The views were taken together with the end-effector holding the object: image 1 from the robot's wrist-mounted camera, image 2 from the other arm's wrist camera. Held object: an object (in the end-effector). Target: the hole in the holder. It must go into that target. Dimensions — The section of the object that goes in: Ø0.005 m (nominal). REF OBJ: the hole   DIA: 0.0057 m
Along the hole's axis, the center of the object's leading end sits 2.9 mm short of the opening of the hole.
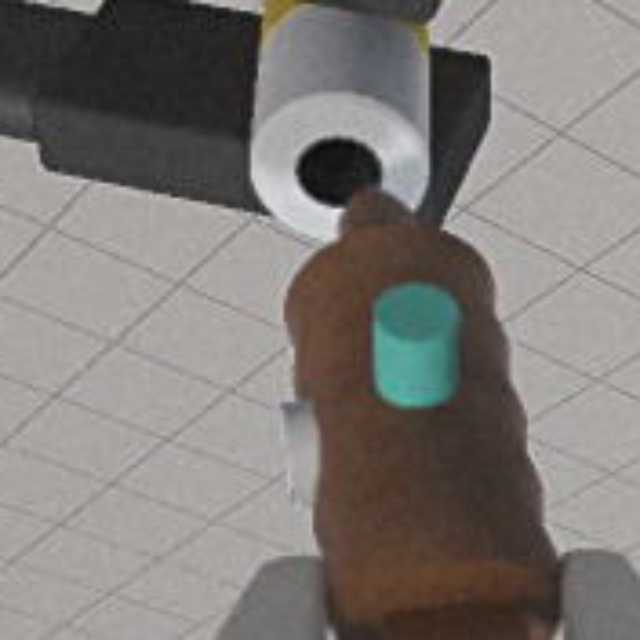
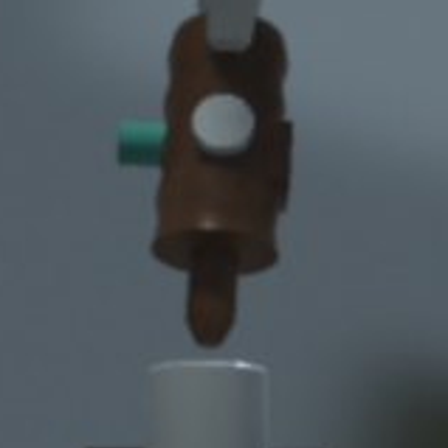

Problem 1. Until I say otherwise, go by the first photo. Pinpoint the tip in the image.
(371, 201)
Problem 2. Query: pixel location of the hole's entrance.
(339, 173)
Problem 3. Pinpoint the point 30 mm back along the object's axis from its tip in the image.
(439, 571)
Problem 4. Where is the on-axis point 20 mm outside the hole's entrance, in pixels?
(329, 389)
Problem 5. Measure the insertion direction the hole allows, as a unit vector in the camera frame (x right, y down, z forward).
[-0.02, -0.77, 0.64]
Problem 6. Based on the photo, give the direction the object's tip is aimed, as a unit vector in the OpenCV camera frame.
[-0.15, -0.79, 0.59]
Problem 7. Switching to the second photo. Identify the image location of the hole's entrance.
(208, 369)
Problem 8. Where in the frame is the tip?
(208, 344)
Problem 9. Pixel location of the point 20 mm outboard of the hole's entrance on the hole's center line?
(211, 170)
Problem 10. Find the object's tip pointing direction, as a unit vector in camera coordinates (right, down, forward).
[-0.06, 0.94, -0.32]
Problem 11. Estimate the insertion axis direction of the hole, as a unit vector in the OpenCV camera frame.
[-0.01, 0.98, -0.19]
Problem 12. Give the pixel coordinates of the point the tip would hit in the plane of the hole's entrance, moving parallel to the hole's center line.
(208, 372)
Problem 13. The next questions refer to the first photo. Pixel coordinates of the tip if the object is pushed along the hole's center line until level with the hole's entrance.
(371, 173)
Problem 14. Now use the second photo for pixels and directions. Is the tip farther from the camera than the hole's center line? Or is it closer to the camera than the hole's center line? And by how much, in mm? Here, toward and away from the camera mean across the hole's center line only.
farther, 2 mm
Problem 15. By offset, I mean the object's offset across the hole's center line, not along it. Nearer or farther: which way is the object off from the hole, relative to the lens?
Farther
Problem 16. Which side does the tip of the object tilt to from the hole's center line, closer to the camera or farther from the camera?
closer
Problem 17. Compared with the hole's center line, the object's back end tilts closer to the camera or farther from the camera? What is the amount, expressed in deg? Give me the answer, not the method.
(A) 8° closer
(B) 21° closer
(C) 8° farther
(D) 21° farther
C
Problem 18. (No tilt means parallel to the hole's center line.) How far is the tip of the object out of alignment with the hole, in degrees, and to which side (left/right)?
3 degrees, left
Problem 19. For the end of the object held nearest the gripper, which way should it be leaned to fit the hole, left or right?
left
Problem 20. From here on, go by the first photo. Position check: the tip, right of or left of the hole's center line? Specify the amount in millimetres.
right, 2 mm
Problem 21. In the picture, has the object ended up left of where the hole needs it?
No
